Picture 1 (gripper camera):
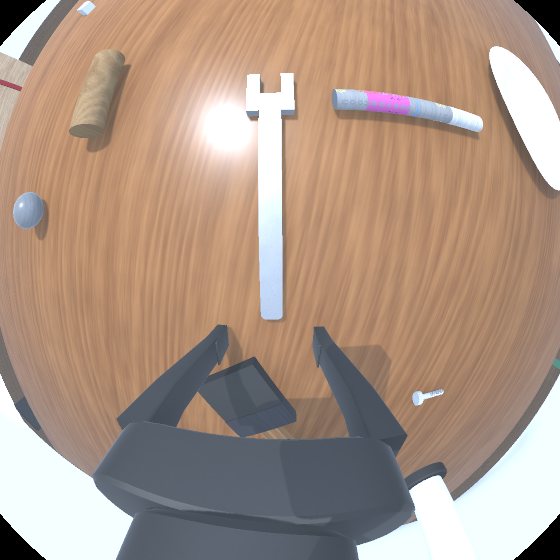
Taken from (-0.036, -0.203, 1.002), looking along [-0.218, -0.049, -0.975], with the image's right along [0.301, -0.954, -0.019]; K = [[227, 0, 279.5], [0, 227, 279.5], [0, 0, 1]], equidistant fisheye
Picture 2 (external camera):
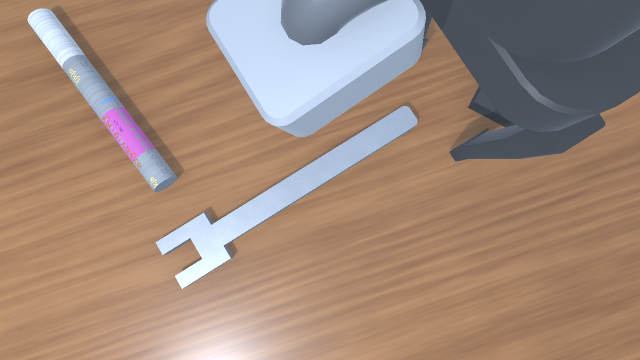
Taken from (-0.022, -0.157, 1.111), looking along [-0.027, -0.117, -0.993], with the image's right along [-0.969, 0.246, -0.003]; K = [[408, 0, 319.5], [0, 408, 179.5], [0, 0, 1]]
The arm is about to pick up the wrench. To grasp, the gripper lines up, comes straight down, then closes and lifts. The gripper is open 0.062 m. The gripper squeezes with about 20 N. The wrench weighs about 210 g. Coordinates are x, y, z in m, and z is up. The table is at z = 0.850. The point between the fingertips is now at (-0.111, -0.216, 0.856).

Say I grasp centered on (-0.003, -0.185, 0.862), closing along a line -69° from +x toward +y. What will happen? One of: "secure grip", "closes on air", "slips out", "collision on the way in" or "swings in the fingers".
closes on air
